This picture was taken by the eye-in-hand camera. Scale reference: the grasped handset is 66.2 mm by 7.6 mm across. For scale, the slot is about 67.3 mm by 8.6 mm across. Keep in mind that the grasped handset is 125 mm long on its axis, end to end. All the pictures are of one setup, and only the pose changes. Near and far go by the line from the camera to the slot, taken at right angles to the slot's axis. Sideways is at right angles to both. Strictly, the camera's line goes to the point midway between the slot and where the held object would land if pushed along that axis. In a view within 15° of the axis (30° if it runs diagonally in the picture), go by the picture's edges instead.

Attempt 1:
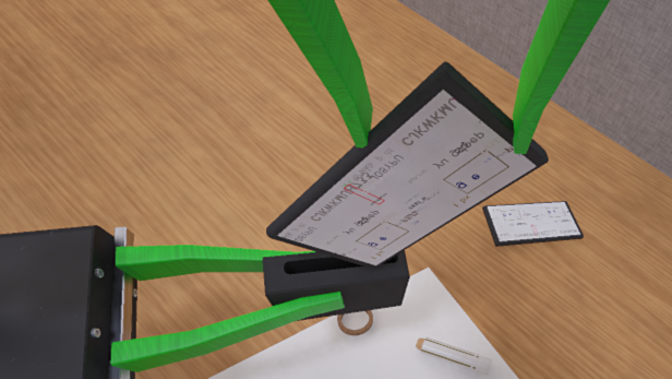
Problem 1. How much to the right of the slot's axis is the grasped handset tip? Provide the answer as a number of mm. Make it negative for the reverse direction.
-8
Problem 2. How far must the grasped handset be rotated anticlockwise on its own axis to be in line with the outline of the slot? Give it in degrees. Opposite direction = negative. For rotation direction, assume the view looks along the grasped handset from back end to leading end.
7
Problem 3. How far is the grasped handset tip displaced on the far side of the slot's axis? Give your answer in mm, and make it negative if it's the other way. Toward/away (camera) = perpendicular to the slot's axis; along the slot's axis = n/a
-1
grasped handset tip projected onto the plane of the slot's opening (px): (329, 265)
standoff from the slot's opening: 22 mm

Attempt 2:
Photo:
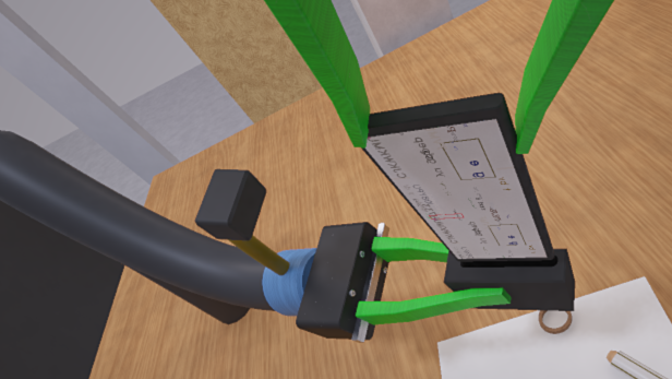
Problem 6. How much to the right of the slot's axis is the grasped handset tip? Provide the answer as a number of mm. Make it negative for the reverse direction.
0
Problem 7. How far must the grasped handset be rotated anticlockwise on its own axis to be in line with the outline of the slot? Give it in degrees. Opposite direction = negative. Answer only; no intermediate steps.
0
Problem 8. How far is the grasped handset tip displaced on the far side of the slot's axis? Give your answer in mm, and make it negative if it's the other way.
0
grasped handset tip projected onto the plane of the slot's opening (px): (506, 261)
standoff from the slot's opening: 9 mm

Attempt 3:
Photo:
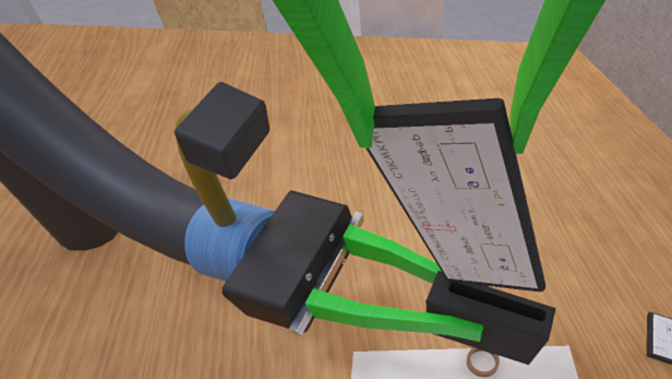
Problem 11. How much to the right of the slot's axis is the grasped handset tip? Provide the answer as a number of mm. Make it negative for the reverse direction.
-6
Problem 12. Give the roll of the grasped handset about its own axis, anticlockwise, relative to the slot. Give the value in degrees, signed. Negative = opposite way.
1
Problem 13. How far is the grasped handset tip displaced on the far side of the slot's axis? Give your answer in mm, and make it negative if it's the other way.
5
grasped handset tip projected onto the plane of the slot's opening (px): (491, 292)
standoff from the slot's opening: 15 mm

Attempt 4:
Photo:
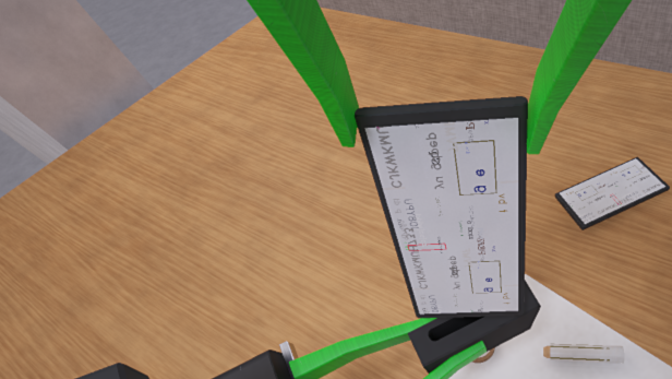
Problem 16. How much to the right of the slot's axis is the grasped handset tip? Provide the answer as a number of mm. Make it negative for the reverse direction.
-5
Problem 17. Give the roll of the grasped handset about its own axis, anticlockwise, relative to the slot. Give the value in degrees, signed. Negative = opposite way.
-28
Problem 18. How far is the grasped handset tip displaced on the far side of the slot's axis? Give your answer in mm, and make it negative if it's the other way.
-2
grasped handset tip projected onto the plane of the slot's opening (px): (469, 316)
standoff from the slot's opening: 10 mm

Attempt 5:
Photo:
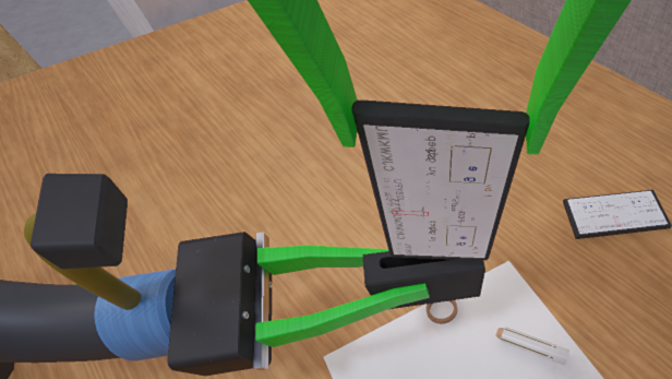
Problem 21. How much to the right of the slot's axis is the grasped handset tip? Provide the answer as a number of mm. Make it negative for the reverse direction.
8
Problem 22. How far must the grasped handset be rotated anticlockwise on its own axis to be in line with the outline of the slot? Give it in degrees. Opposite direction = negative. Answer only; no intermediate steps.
9
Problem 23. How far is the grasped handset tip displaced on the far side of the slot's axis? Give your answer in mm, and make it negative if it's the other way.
-4
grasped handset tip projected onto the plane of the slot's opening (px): (440, 261)
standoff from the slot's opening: 13 mm

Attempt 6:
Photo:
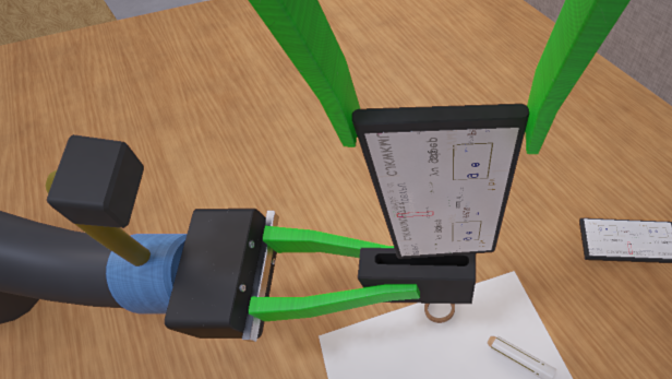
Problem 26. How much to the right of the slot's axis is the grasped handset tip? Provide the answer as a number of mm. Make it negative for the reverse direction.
17
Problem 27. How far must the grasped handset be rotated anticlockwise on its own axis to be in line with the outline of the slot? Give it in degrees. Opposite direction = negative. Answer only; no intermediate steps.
-6
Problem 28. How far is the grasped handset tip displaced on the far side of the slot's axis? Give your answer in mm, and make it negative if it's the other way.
-4
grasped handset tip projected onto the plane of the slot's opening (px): (446, 262)
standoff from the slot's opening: 20 mm

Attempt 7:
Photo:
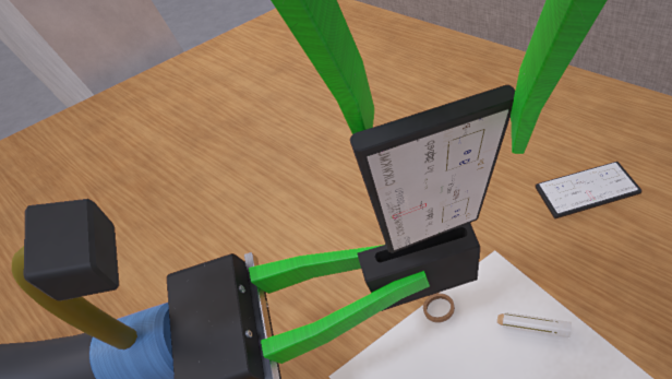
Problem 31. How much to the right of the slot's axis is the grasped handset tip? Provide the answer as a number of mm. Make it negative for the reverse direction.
9
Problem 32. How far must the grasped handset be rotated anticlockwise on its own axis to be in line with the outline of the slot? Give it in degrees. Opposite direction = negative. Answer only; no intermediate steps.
-5
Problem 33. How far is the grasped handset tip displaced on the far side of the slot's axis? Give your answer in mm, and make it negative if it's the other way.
1
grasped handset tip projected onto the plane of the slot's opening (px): (434, 241)
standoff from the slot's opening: 13 mm

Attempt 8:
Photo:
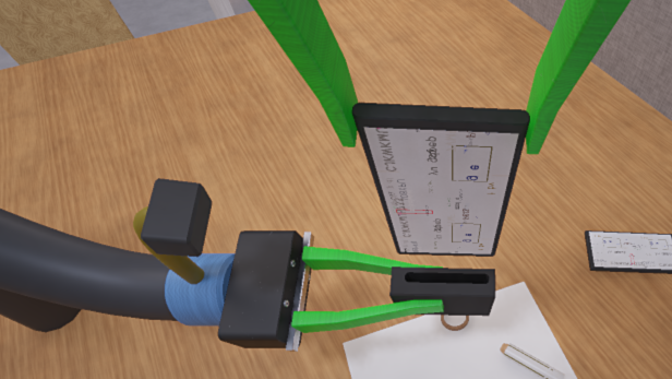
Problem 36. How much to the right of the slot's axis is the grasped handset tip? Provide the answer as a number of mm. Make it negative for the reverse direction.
0
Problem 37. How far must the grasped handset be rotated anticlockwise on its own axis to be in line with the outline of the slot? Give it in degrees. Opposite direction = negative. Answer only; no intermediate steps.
0
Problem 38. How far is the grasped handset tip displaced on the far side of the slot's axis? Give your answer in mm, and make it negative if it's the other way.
0
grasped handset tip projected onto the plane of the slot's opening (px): (447, 278)
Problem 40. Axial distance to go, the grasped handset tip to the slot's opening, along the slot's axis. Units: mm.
Can't tell exactly at this size: probably 40 to 73 mm. A closer look would settle it.
